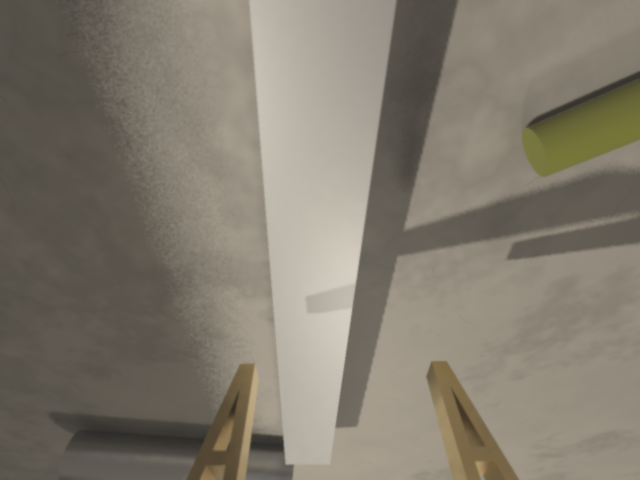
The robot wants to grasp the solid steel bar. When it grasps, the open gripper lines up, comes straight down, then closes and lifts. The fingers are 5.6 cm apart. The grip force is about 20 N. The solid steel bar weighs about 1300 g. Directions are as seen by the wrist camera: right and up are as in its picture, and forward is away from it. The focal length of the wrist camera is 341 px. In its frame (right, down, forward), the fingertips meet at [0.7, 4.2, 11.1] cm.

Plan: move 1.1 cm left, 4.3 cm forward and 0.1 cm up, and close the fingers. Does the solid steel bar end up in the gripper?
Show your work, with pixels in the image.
Open fingertips: [249, 333] and [373, 331]
Their height above the table: 1.2 cm
Way in: clear.
The fingers overlap it by 1.1 cm from their tips.
Width at the pads: 2.9 cm
Once gripped, the pads press on it head-on.
Weight: about 1300 g
Center of mass: [311, 331], 0.1 cm horizontally from the middle of where it's gripped
The pads can hold that.
Answer: Yes
